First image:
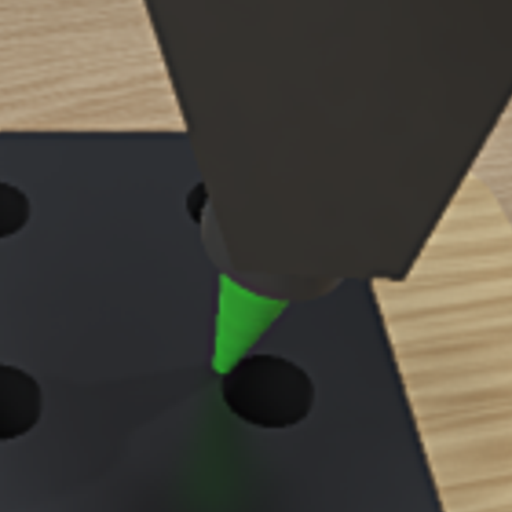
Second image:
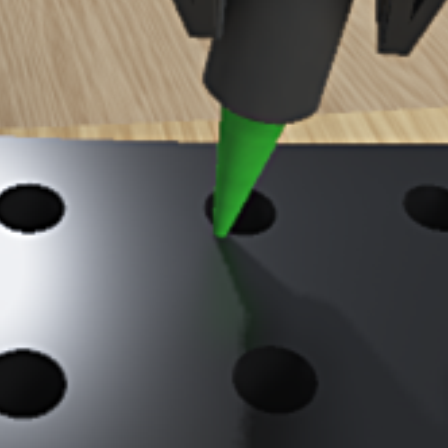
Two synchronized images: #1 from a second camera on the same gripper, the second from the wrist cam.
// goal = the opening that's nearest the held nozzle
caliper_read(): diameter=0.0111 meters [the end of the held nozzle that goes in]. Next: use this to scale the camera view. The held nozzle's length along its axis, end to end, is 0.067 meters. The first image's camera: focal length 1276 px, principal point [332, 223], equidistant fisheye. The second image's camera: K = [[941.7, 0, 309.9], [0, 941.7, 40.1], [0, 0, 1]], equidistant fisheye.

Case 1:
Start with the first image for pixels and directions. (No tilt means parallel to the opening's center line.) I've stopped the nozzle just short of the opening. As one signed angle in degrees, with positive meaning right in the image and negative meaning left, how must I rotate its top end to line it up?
-8°
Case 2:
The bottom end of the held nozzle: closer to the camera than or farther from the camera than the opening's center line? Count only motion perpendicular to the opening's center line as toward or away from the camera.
Farther
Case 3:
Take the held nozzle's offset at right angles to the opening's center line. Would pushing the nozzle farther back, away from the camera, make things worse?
Yes
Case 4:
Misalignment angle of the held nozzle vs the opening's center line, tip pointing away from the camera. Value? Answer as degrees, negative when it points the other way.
6
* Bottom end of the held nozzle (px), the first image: [222, 365]
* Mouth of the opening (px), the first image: [268, 390]
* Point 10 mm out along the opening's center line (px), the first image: [280, 337]
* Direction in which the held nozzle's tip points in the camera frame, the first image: [-0.29, 0.62, 0.72]
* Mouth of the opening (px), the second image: [240, 210]
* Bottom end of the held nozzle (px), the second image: [219, 231]
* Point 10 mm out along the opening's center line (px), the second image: [248, 163]
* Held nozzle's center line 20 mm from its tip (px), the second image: [250, 125]
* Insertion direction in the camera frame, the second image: [-0.17, 0.84, 0.52]
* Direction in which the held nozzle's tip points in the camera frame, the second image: [-0.27, 0.87, 0.40]
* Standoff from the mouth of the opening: 0.3 mm
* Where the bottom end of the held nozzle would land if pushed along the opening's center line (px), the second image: [219, 233]
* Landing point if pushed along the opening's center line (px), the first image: [222, 367]
